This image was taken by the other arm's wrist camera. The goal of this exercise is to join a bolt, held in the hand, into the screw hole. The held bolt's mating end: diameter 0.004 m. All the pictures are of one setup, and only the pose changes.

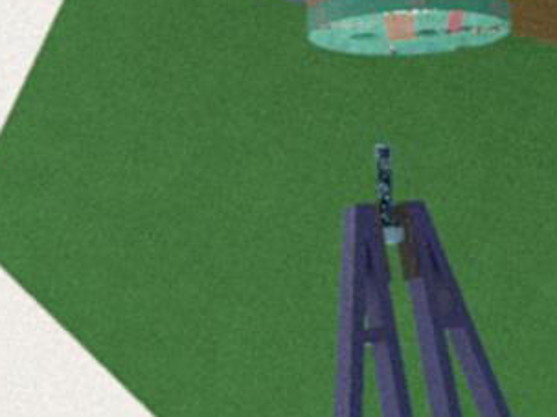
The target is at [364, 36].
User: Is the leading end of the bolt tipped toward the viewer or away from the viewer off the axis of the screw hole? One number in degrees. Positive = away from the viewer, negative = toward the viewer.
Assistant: 0
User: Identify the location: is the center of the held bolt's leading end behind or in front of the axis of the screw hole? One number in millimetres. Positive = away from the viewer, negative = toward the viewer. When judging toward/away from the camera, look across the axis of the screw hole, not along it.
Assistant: +2.0
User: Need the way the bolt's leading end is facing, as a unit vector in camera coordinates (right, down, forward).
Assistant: [-0.05, -1.00, 0.05]
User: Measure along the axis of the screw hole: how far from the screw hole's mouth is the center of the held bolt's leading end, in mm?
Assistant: 24.6 mm

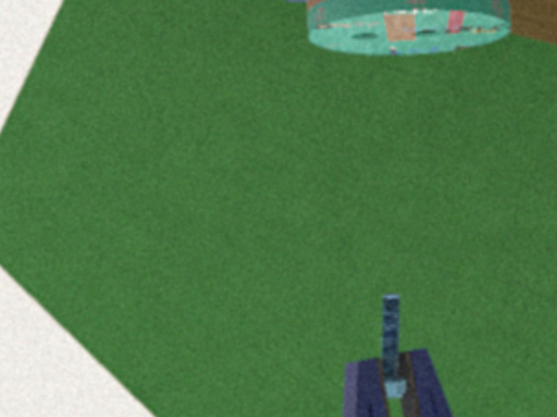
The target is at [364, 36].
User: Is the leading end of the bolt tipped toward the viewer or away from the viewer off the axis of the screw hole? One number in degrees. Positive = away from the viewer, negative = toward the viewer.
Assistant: 0
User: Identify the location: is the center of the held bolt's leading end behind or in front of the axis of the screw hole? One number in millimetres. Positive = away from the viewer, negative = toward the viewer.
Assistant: +0.9
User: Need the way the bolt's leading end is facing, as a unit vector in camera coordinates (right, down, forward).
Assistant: [0.02, -1.00, 0.06]
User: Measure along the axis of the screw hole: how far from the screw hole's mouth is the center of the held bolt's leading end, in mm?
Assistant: 57.7 mm

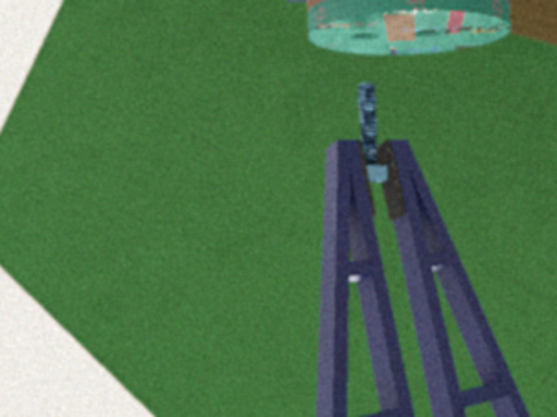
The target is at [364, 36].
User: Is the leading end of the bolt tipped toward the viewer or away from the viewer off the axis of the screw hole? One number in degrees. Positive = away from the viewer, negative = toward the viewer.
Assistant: 0
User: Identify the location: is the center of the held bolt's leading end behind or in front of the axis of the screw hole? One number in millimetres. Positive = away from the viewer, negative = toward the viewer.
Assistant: 0.0
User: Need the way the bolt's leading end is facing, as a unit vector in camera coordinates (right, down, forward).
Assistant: [-0.05, -1.00, 0.05]
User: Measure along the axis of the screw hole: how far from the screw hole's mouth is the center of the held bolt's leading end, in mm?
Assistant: 10.9 mm

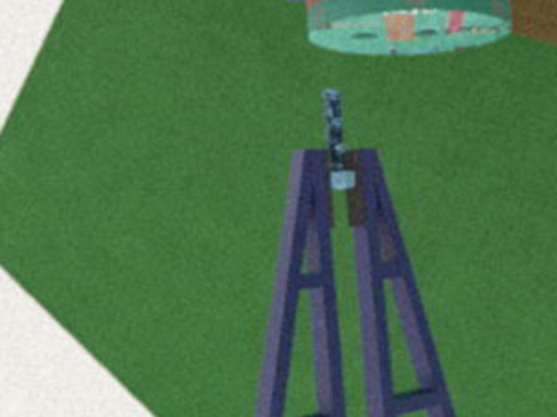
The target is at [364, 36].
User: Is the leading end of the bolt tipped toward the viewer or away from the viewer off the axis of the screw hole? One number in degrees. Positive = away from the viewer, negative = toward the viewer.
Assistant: +1
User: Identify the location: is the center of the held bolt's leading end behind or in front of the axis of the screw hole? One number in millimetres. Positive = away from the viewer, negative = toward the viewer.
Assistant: +0.7
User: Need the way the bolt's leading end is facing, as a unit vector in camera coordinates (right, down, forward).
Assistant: [-0.09, -0.99, 0.05]
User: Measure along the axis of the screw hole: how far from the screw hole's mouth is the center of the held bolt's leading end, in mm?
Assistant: 11.9 mm

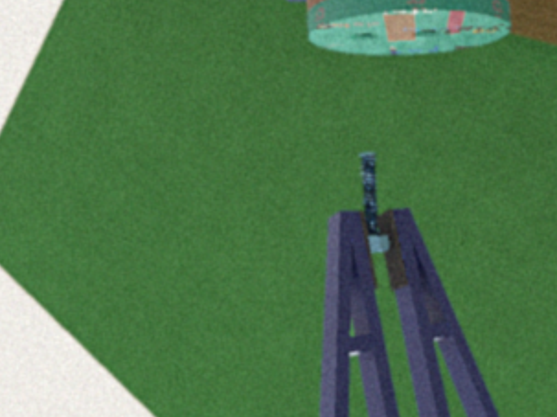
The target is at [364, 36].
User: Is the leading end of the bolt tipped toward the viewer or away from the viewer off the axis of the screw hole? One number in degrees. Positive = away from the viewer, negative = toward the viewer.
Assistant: 0
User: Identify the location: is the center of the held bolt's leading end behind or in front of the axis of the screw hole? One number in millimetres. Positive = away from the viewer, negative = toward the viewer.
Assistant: +0.5
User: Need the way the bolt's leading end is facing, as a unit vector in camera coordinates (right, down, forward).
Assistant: [-0.05, -1.00, 0.05]
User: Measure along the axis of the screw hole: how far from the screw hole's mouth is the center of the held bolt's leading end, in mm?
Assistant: 26.2 mm

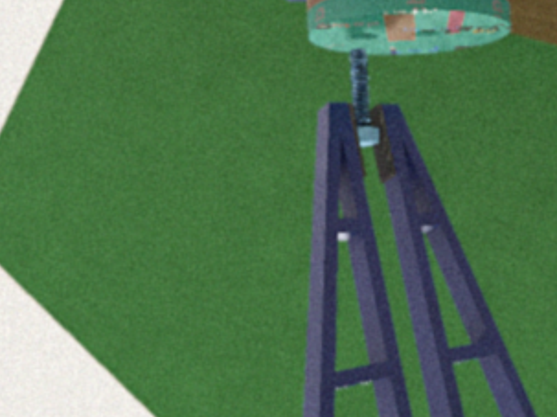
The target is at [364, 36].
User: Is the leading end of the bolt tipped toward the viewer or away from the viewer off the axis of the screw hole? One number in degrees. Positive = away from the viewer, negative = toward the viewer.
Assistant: +4
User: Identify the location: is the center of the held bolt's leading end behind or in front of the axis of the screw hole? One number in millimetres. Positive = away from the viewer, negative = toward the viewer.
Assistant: +3.5
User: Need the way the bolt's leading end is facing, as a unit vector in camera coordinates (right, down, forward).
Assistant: [-0.06, -0.99, 0.12]
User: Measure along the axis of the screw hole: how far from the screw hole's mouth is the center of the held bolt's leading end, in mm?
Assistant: 2.3 mm

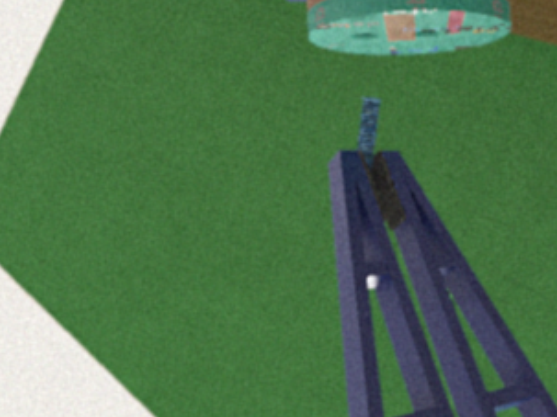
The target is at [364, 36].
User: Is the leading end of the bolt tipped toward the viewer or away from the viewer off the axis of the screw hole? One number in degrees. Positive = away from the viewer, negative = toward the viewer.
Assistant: -16
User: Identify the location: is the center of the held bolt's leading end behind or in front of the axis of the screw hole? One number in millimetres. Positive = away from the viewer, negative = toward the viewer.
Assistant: -4.2
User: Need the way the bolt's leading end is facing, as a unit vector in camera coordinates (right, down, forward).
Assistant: [0.14, -0.97, -0.21]
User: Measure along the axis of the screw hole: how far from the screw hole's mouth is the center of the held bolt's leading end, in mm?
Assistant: 14.6 mm

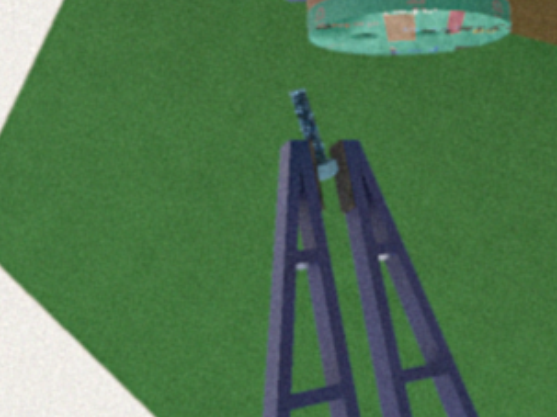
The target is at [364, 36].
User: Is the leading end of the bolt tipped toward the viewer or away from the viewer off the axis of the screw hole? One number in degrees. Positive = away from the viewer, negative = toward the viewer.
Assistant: -16
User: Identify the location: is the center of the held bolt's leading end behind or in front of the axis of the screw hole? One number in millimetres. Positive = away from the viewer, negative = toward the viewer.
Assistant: +11.0
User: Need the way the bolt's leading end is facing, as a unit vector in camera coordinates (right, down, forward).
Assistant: [-0.26, -0.93, -0.25]
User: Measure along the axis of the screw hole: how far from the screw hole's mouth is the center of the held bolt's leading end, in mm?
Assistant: 10.2 mm
